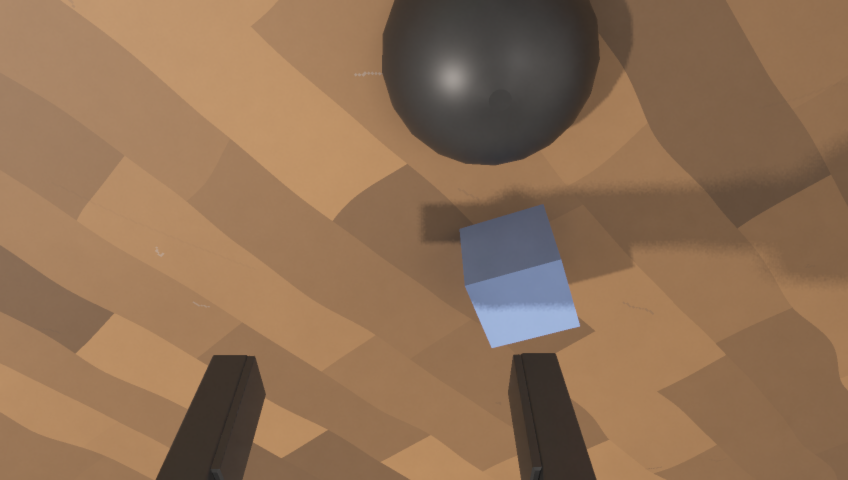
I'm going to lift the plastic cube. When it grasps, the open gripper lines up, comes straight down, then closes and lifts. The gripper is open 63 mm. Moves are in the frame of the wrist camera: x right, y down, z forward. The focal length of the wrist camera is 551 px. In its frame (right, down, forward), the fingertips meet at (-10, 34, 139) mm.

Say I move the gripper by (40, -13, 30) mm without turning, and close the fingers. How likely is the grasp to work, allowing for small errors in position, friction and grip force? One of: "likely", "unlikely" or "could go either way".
unlikely

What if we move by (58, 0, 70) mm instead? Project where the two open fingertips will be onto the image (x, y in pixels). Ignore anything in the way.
(467, 329) and (632, 328)

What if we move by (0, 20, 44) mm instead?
(300, 402) and (489, 401)

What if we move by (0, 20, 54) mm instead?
(306, 392) and (485, 391)

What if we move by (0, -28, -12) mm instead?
(245, 266) and (518, 265)
